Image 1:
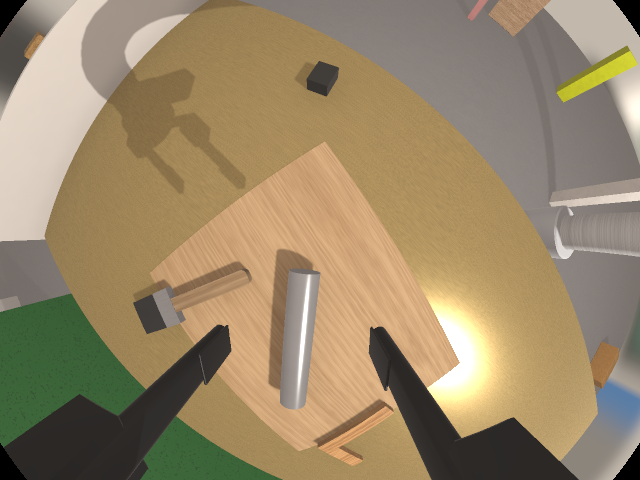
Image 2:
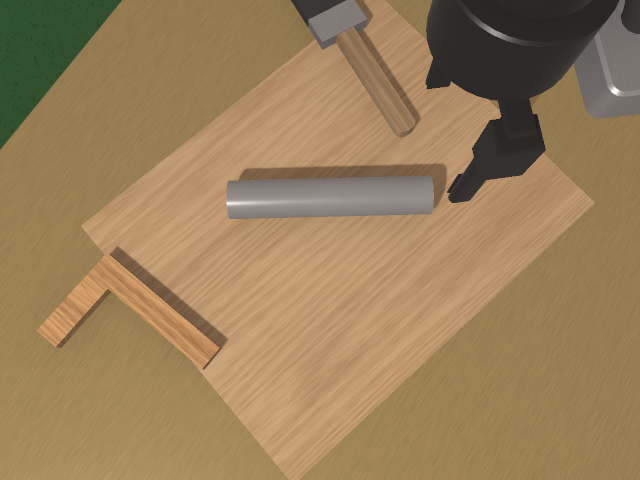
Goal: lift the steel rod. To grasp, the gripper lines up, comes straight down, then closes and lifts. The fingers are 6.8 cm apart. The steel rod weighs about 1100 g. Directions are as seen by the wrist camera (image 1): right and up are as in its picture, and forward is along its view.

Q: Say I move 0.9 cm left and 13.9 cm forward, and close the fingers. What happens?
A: It swings in the fingers, since they grip too far from its center of mass.

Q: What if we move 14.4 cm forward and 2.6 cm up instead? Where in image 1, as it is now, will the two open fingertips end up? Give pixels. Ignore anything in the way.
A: (278, 260) and (342, 260)

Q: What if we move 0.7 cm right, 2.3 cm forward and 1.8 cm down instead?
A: (257, 351) and (371, 351)

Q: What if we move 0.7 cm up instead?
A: (228, 326) and (370, 327)

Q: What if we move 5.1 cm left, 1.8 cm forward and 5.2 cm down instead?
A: (182, 385) and (276, 400)
